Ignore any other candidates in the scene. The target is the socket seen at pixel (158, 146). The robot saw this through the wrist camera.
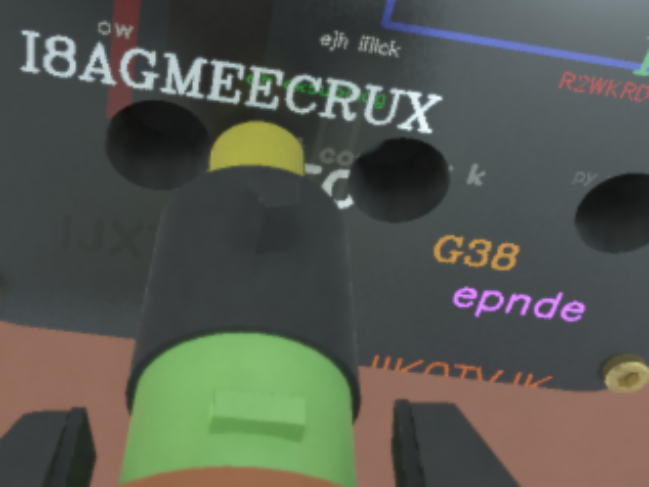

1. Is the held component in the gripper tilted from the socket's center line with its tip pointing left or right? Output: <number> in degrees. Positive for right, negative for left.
-1

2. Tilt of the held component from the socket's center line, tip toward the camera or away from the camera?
toward

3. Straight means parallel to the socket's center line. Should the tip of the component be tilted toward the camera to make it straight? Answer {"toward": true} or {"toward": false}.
{"toward": false}
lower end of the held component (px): [257, 158]
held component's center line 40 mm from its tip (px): [239, 480]
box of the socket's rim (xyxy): [104, 99, 211, 190]
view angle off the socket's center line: 33°
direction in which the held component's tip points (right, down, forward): [-0.02, -0.58, 0.81]
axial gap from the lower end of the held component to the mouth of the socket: 1.6 mm
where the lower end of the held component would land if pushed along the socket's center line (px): [258, 150]
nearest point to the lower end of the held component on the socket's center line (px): [156, 153]
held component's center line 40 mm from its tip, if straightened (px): [239, 449]
